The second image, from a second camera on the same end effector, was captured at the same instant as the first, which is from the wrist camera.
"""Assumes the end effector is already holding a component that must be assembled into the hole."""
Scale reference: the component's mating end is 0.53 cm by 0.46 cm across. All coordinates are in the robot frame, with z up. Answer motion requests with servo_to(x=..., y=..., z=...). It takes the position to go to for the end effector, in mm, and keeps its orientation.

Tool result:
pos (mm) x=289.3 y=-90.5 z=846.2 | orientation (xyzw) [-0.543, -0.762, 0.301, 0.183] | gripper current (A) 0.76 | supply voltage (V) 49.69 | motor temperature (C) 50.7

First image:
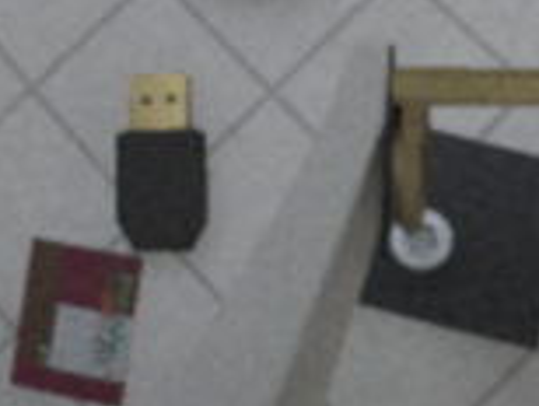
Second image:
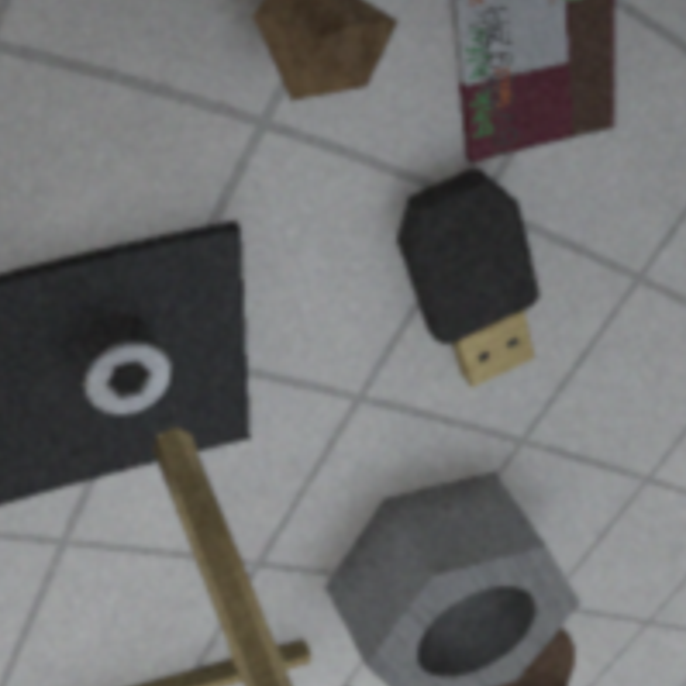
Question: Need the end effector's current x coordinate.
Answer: 289.3
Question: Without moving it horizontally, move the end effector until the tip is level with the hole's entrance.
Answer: servo_to(x=289.3, y=-90.5, z=834.1)
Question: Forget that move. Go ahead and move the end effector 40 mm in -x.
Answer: servo_to(x=249.3, y=-90.5, z=846.2)
